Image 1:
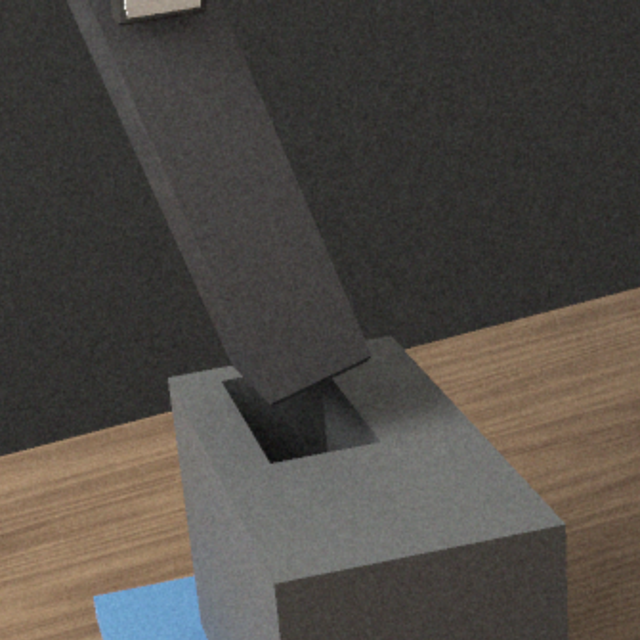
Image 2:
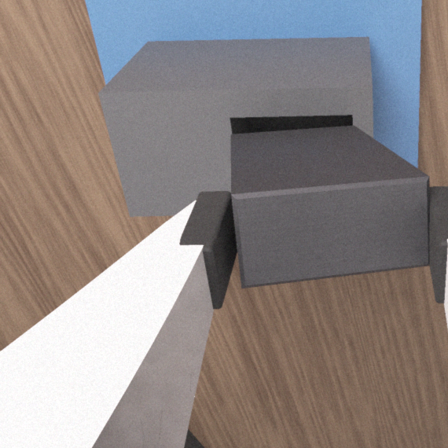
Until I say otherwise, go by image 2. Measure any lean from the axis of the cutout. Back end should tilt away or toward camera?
away
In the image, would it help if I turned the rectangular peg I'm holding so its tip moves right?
Yes
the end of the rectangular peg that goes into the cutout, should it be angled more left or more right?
right
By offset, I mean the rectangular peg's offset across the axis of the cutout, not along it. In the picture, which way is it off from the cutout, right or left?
right
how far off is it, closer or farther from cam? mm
farther, 1.3 mm
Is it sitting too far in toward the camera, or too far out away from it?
Too far out away from it
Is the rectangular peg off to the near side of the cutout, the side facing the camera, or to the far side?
far
